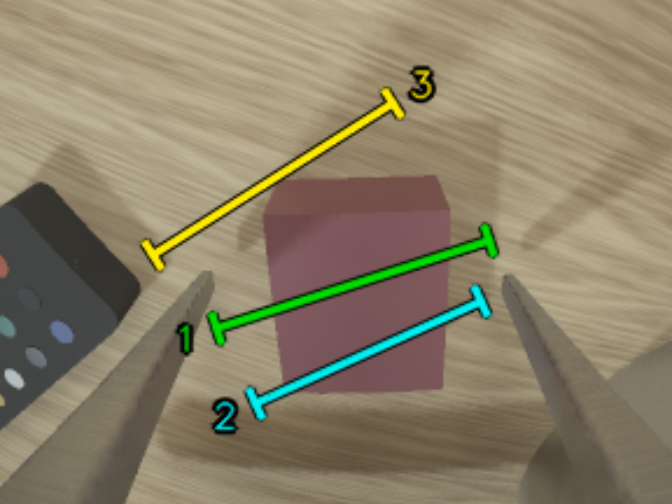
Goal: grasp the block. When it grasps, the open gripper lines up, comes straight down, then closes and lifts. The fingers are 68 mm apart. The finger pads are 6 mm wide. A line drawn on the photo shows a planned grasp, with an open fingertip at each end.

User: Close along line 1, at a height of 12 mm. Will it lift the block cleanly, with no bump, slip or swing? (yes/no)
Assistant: yes
